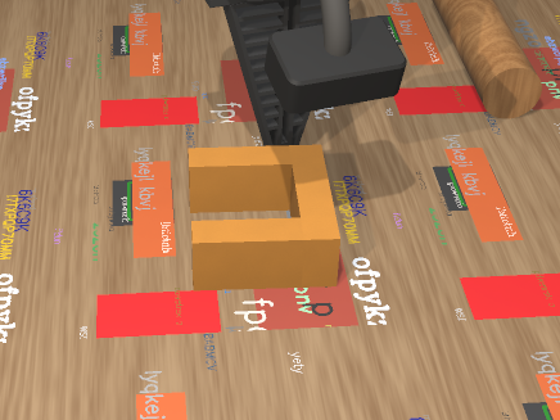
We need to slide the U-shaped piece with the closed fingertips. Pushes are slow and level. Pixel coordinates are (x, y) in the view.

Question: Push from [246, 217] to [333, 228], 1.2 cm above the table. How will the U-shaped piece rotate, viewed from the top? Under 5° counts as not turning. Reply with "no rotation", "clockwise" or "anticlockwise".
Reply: no rotation
